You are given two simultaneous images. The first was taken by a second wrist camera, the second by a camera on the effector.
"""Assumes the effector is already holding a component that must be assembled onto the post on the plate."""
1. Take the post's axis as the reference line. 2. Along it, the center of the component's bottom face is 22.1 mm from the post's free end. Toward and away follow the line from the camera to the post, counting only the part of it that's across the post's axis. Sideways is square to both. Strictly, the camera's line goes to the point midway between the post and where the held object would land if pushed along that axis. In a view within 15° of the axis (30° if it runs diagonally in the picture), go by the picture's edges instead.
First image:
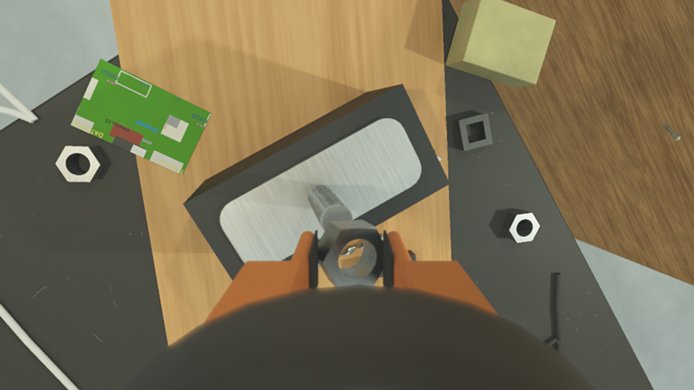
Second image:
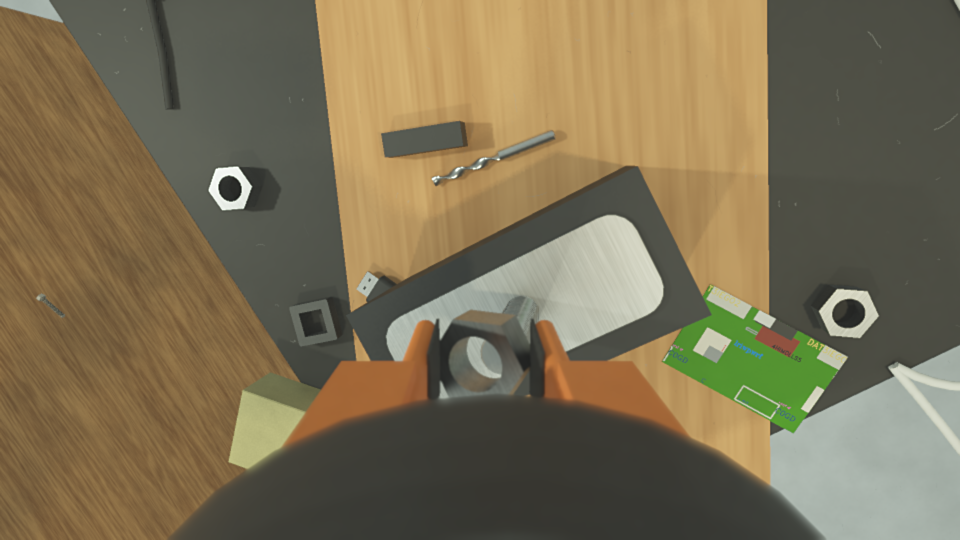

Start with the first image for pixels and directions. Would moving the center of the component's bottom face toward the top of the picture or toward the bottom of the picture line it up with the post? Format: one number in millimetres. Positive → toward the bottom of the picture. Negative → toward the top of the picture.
-7.5

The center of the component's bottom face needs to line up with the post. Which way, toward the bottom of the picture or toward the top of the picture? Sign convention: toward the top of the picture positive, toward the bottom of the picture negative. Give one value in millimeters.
7.5
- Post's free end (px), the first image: (336, 220)
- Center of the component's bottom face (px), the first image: (345, 249)
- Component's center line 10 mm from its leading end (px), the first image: (354, 256)
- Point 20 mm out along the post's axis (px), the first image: (344, 231)
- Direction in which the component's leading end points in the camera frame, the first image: [-0.37, -0.17, 0.91]
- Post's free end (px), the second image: (502, 354)
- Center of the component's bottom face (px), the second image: (491, 352)
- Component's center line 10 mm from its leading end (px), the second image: (479, 361)
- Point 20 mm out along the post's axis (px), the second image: (493, 372)
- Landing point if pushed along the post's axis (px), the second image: (501, 333)
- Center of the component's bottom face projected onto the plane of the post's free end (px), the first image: (337, 236)
